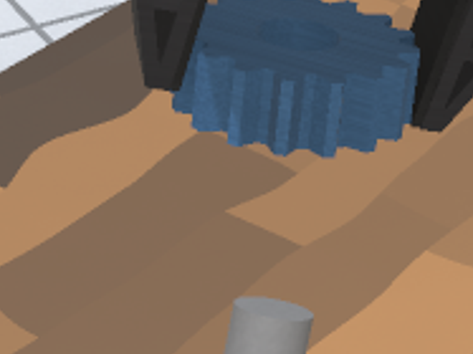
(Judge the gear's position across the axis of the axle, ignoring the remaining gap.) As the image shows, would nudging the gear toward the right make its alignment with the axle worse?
No
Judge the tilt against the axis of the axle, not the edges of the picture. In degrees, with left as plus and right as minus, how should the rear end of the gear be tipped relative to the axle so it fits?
-4°
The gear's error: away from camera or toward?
Away from the camera.
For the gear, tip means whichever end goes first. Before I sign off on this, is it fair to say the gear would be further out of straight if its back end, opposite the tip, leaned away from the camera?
No
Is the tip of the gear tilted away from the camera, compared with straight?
Yes
